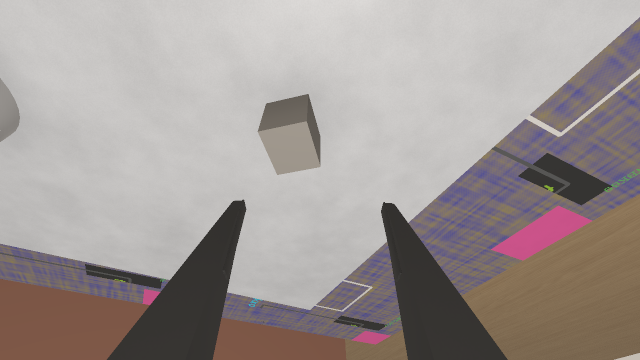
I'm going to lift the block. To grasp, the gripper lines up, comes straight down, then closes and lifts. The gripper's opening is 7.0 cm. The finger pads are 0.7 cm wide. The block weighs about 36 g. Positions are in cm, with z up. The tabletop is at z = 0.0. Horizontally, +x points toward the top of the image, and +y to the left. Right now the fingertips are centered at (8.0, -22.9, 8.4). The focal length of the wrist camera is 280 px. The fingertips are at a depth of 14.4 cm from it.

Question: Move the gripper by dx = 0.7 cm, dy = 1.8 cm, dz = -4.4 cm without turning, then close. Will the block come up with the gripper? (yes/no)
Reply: no
